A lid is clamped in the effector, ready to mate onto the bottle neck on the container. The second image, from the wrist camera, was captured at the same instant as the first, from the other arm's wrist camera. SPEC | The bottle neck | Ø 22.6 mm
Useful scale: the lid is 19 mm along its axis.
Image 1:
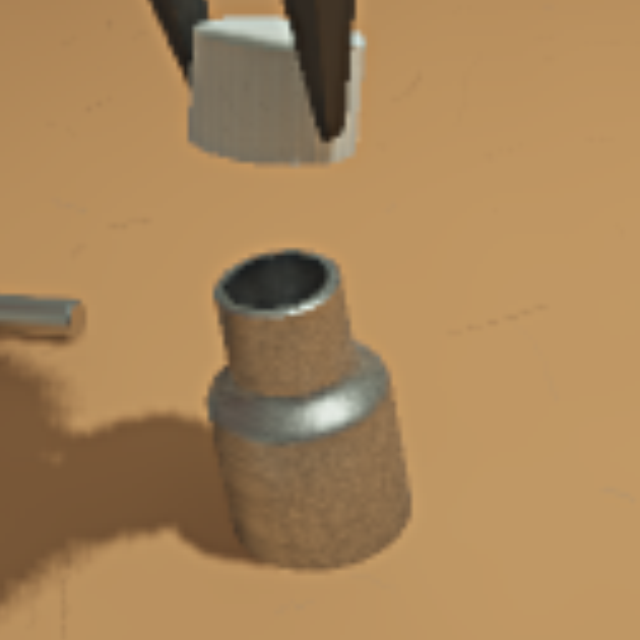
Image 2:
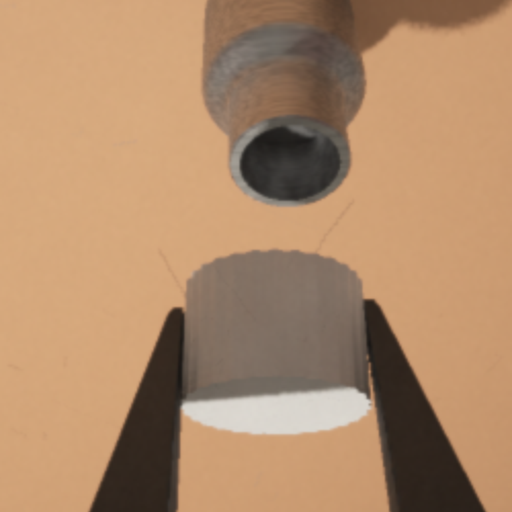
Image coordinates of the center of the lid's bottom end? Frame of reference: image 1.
(271, 142)

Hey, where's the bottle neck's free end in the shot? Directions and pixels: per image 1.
(276, 281)

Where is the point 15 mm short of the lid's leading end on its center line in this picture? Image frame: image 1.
(277, 54)

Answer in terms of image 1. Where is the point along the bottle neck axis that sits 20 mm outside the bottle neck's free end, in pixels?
(256, 179)

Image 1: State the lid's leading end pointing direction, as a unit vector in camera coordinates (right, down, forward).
[-0.04, 0.97, 0.22]

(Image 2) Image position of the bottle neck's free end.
(289, 164)

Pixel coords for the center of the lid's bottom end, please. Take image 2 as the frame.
(274, 288)

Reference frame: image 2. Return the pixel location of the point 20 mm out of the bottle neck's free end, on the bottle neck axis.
(296, 246)

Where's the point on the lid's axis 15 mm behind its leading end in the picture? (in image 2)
(275, 383)

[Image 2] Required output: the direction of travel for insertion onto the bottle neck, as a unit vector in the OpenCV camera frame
[-0.01, -0.58, 0.81]

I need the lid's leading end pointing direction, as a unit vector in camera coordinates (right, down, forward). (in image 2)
[0.01, -0.79, 0.61]

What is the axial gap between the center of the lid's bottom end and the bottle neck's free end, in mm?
27 mm

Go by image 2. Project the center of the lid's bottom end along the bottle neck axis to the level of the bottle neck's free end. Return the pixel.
(268, 171)

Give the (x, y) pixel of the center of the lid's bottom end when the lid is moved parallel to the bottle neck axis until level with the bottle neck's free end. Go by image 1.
(298, 283)

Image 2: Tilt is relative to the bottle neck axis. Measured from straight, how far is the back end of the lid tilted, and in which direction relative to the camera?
17°, away from the camera

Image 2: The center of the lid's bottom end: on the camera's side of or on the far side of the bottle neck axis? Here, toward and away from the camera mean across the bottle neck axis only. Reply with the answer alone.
Far side

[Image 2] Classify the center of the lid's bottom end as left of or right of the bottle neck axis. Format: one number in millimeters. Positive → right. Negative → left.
-4

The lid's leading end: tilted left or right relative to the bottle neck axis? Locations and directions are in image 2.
Right

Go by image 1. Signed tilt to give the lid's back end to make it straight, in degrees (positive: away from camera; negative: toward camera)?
-9°

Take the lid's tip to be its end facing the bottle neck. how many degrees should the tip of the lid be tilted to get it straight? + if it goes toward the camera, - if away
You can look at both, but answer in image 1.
-9°
